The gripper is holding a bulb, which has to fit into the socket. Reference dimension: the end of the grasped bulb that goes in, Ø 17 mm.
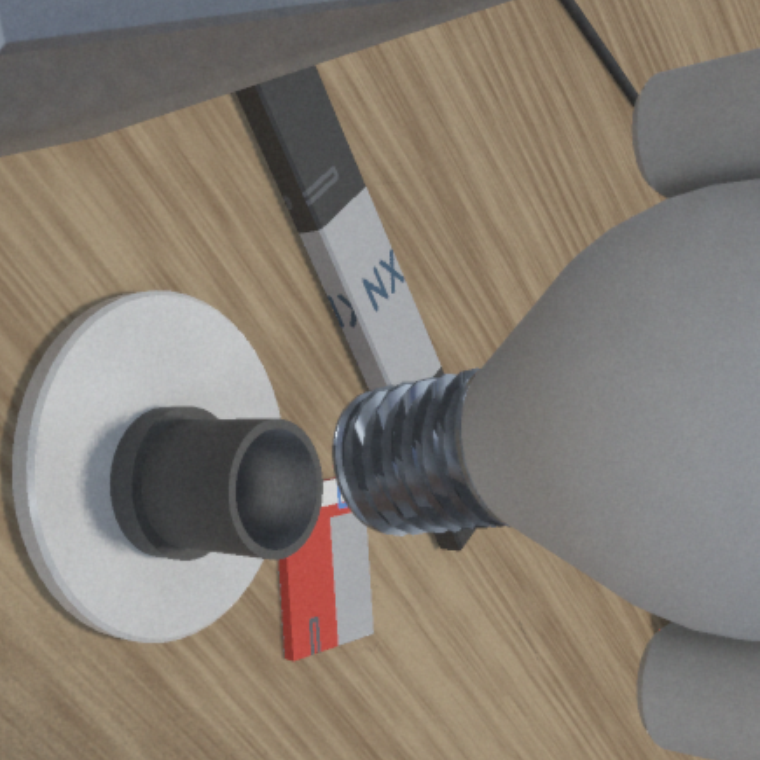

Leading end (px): [379, 462]
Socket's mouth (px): [277, 489]
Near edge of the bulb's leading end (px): [332, 460]
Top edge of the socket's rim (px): [280, 428]
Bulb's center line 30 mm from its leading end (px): [645, 425]
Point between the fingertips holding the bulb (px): [669, 410]
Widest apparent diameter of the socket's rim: 122 px
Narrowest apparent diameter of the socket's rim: 81 px
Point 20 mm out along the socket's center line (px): [396, 497]
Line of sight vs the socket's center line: 49°
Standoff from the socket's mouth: 30.1 mm
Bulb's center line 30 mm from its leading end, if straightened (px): [660, 472]
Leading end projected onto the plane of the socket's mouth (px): [190, 455]
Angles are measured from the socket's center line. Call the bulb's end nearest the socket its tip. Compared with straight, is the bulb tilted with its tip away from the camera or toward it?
It's tilted with its tip away from the camera.
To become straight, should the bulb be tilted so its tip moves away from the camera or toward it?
It should be tilted so its tip moves toward the camera.
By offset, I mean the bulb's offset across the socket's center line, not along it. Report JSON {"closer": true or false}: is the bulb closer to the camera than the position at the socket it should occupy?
{"closer": true}
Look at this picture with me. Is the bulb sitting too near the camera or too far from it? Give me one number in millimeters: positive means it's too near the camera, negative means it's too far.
+18.0 mm
